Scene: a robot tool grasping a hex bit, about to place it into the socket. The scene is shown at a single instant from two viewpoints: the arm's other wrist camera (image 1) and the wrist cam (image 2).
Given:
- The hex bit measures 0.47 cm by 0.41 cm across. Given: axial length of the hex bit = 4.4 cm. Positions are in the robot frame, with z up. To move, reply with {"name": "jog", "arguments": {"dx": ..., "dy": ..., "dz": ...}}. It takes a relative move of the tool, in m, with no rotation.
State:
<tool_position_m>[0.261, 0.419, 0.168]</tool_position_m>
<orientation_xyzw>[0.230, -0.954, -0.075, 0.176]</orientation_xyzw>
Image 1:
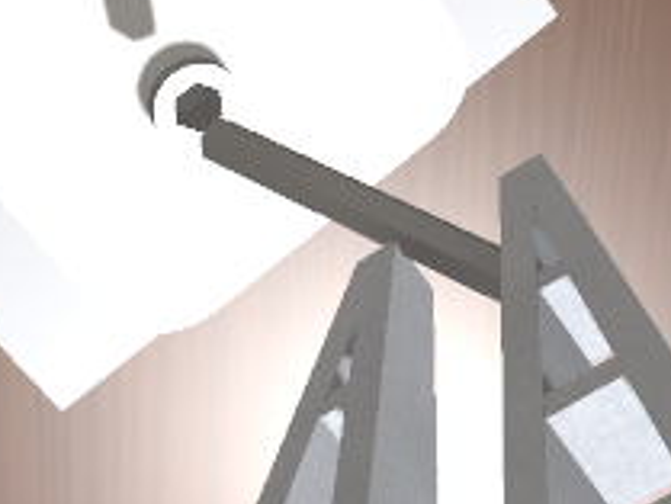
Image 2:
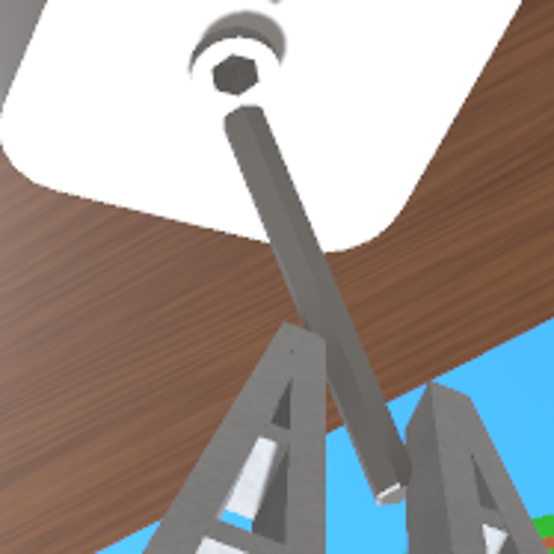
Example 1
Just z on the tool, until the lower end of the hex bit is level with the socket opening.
{"name": "jog", "arguments": {"dx": 0.000, "dy": 0.000, "dz": -0.008}}
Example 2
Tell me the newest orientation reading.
[0.230, -0.954, -0.075, 0.176]
